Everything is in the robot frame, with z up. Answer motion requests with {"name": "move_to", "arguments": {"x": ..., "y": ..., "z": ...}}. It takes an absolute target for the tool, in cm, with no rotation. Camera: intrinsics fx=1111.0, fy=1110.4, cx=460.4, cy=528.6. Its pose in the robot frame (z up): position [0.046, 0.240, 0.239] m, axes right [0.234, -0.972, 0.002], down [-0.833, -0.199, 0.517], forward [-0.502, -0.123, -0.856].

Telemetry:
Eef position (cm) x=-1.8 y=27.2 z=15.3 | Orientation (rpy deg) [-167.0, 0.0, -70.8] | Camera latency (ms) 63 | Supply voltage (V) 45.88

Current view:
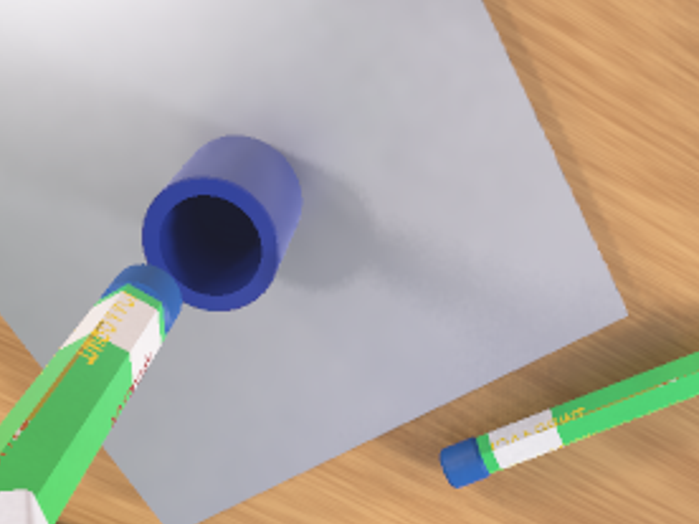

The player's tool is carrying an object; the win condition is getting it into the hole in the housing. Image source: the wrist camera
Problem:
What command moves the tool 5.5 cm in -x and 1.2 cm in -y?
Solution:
{"name": "move_to", "arguments": {"x": -7.3, "y": 26.0, "z": 15.3}}
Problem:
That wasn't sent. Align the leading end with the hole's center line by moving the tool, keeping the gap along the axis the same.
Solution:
{"name": "move_to", "arguments": {"x": -2.1, "y": 26.9, "z": 15.3}}
